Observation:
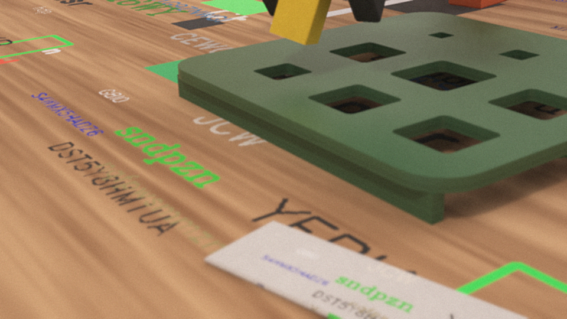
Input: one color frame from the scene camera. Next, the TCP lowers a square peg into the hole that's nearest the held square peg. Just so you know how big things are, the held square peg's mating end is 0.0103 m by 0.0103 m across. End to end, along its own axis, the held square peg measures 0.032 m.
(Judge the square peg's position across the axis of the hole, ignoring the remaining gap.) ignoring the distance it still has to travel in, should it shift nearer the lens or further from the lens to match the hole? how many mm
further from the lens, 2.1 mm

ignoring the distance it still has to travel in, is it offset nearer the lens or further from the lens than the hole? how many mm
nearer the lens, 2.1 mm

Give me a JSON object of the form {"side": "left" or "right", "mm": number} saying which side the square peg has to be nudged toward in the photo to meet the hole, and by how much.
{"side": "left", "mm": 3.2}

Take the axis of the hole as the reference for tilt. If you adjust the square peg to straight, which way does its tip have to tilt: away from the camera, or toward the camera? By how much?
Away from the camera, 6 degrees

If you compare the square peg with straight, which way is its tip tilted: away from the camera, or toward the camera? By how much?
Toward the camera, 6 degrees

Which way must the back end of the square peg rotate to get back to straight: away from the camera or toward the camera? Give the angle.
Toward the camera, 6°

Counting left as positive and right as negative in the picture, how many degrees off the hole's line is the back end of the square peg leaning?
-19°
